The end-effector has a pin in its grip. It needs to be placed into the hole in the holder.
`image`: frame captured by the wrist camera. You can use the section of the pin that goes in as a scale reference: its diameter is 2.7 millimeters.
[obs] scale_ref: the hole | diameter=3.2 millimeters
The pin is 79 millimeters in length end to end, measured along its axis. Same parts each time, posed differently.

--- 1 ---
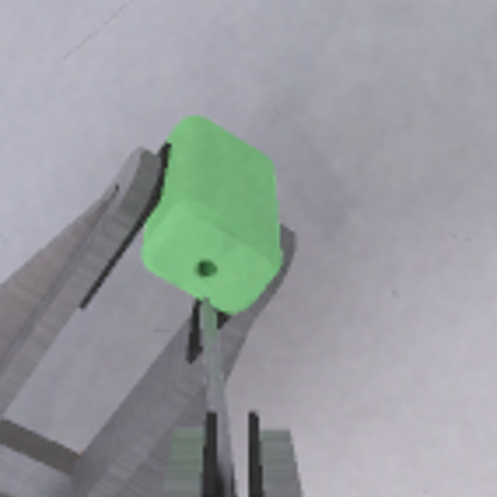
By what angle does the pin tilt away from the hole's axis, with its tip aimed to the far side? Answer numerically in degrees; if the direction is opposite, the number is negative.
-2
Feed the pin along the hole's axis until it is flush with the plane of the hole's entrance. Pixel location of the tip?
(206, 278)
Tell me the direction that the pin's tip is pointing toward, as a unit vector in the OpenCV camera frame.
[-0.08, -0.59, 0.81]

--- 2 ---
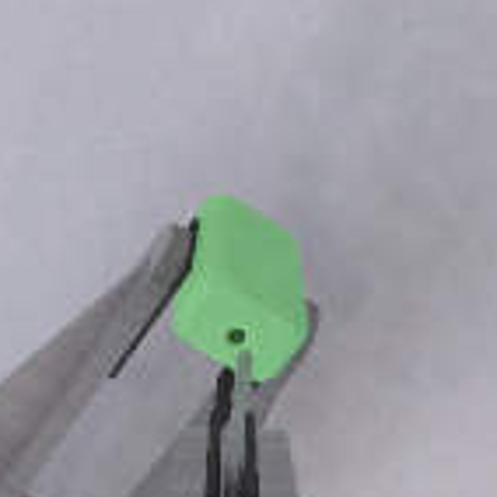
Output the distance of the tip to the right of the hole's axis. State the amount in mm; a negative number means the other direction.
1.6
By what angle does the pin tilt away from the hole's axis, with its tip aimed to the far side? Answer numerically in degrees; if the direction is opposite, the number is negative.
7
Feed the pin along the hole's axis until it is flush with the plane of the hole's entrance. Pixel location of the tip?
(245, 334)
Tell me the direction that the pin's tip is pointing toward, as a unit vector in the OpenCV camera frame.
[0.04, -0.37, 0.93]

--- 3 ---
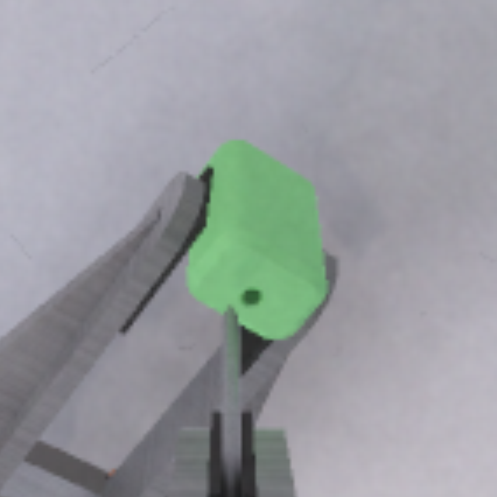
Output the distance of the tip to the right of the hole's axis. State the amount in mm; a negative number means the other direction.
-3.6
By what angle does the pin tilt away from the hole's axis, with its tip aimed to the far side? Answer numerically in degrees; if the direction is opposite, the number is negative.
0
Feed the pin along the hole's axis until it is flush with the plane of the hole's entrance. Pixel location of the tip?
(230, 297)
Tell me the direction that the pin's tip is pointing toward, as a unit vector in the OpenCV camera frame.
[-0.01, -0.55, 0.83]

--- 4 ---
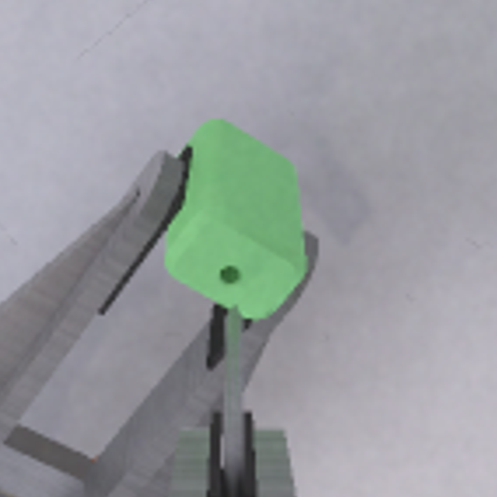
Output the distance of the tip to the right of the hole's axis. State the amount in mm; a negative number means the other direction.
0.7
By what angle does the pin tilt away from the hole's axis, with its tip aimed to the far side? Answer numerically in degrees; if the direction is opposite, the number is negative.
0
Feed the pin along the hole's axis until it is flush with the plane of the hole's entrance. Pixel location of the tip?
(234, 296)
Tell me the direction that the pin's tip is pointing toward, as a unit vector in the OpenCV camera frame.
[0.01, -0.55, 0.83]

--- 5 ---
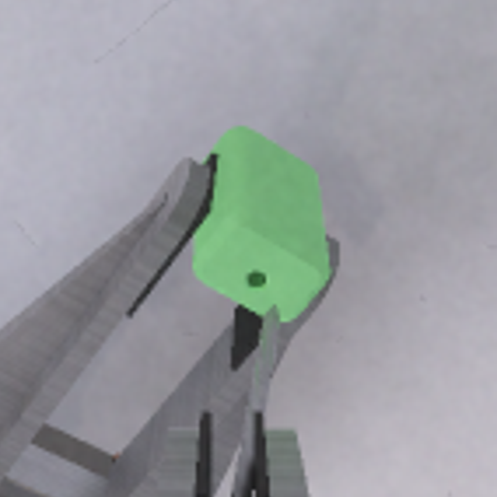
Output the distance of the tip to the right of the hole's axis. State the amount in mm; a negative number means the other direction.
2.8
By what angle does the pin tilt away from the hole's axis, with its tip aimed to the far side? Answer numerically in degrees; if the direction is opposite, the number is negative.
0
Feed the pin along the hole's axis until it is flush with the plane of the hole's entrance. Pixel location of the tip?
(273, 280)
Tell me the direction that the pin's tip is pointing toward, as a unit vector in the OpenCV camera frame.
[0.12, -0.56, 0.82]

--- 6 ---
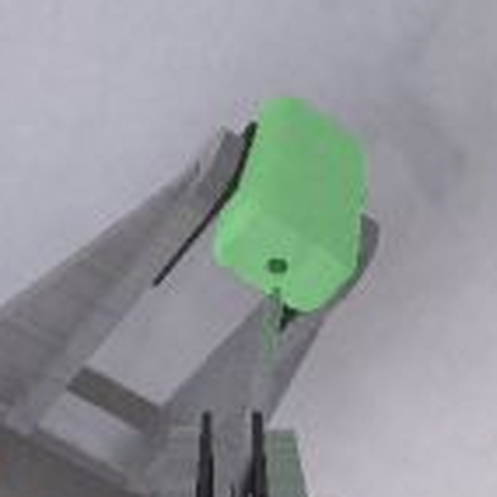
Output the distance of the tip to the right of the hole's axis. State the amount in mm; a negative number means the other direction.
0.5
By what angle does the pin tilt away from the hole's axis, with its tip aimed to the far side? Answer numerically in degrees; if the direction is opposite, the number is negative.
0
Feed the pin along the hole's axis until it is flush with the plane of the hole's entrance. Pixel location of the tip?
(278, 283)
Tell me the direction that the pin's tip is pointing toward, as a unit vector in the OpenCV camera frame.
[0.13, -0.63, 0.76]

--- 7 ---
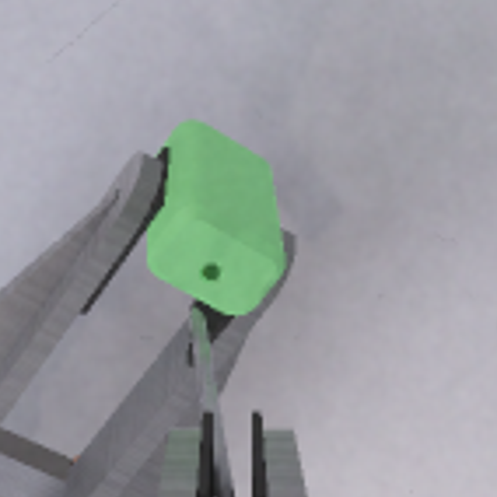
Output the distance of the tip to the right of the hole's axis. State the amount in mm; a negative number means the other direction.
-3.0
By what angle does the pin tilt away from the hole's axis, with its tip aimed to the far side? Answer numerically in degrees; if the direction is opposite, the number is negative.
0
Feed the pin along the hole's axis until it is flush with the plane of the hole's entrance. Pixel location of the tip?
(194, 287)
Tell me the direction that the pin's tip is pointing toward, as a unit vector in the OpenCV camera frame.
[-0.11, -0.55, 0.83]

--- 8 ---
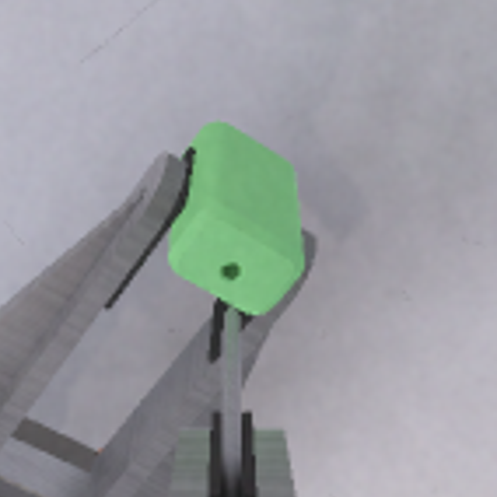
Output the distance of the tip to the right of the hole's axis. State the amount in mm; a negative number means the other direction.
0.0
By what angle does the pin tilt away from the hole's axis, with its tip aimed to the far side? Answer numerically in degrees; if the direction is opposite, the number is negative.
0
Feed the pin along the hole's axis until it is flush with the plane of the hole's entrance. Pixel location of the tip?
(231, 272)
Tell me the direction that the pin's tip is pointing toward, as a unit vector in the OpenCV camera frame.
[0.00, -0.56, 0.83]
